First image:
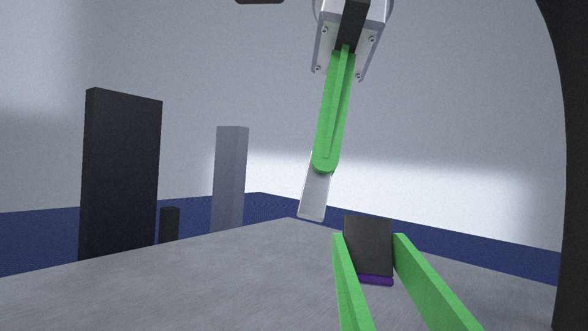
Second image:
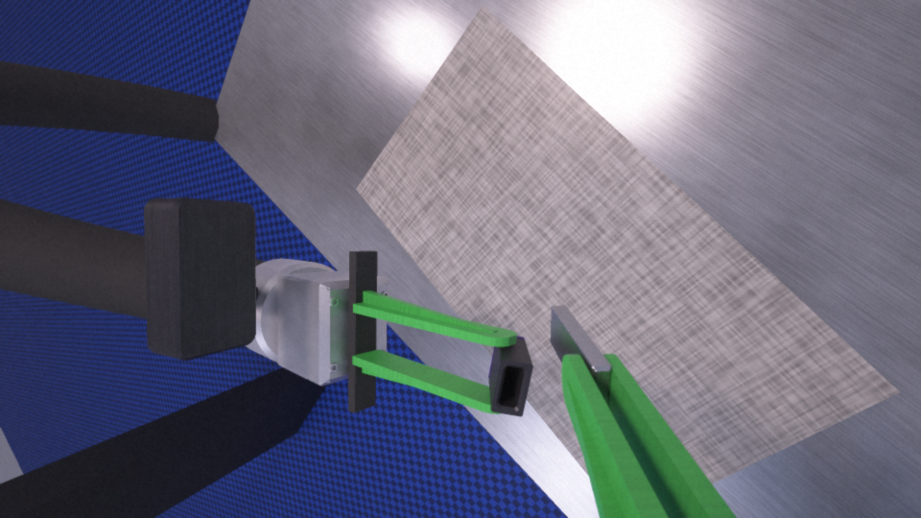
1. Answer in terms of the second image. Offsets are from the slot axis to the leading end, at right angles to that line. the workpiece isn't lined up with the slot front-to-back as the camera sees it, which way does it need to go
back, away from the camera

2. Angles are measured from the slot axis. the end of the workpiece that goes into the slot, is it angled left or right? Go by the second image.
left

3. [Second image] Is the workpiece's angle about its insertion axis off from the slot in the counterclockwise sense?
Yes.

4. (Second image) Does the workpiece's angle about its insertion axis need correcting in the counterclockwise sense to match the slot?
No.

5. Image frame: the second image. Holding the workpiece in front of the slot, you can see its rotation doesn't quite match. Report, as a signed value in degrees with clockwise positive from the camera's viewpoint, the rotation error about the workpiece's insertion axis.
-12 degrees

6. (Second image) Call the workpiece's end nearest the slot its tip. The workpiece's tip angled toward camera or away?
toward

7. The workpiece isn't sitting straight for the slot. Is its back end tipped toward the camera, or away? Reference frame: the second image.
Away

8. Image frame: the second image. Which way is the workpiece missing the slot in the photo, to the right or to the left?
It's missing it to the right.

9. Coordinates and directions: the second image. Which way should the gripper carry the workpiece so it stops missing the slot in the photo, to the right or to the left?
It should carry it to the left.
